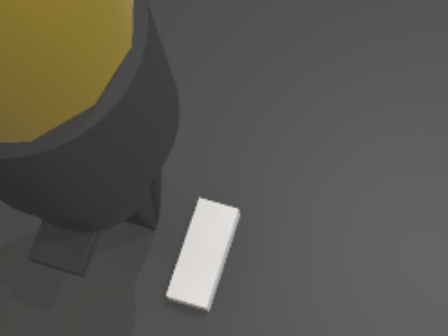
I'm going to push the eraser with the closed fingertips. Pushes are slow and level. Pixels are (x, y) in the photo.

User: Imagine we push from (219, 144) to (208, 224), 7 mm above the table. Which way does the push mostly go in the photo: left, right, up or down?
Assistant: down

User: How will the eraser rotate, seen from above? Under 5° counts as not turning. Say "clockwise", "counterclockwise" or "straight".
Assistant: straight
